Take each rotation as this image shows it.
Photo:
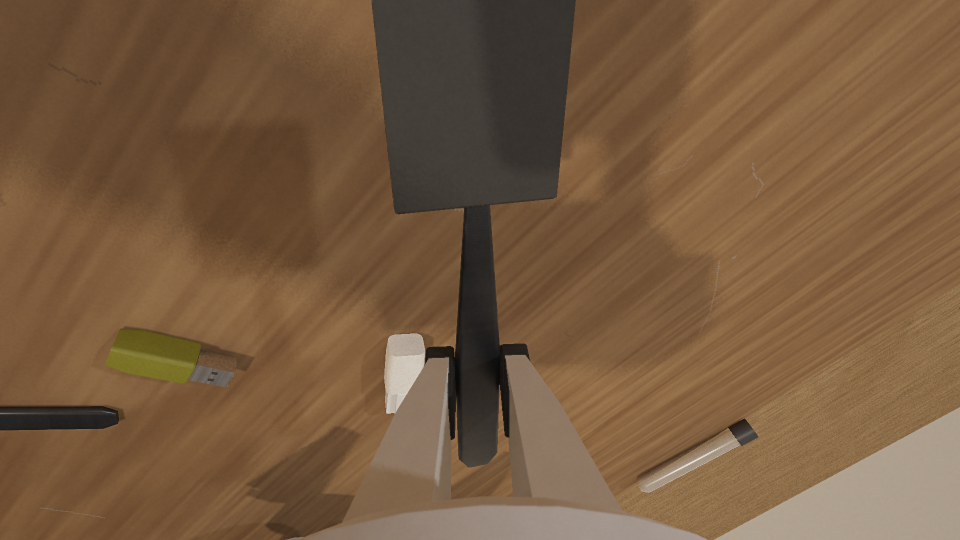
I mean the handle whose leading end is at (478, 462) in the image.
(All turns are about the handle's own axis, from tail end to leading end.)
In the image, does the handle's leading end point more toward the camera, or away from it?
away
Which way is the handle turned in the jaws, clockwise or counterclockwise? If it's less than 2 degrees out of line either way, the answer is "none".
counterclockwise
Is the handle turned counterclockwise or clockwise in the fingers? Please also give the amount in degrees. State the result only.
12 degrees counterclockwise
